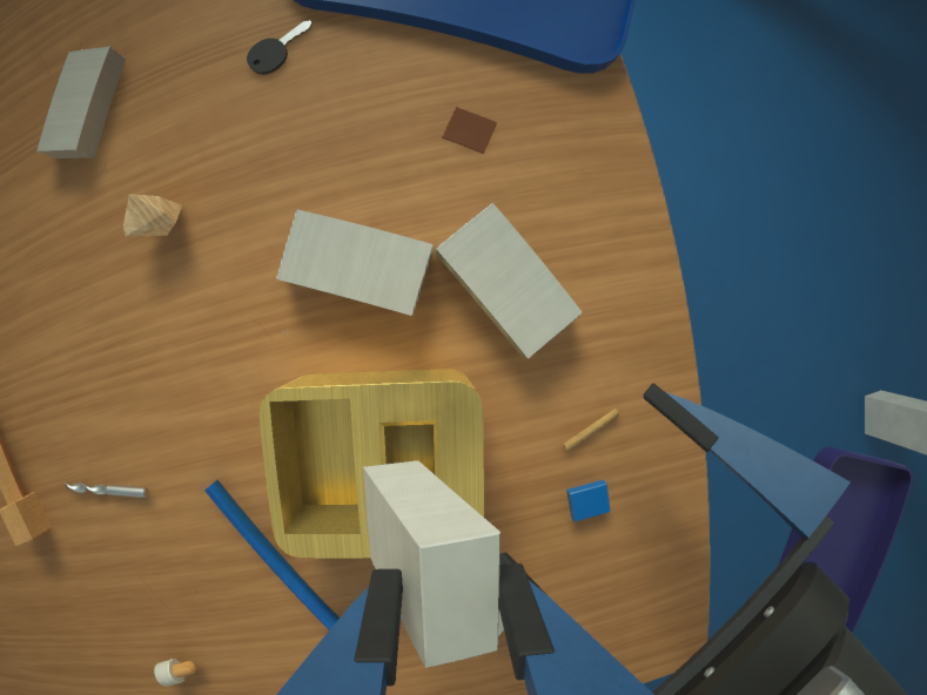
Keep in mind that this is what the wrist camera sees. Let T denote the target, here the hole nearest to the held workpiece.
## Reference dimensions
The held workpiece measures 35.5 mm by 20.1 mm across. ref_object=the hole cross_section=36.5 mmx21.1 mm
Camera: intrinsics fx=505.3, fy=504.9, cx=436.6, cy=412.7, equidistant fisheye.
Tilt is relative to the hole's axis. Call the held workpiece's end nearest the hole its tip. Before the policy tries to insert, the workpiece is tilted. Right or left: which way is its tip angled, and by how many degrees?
Left, 17 degrees

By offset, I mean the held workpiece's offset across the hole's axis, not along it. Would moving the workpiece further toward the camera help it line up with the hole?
Yes

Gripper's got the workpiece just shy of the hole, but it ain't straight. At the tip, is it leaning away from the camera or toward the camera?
Away

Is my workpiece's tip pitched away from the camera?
Yes.

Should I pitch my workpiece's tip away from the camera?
No.

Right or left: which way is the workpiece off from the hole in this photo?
It's off to the left.

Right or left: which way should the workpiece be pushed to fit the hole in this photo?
It should be pushed to the right.

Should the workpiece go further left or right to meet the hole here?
right
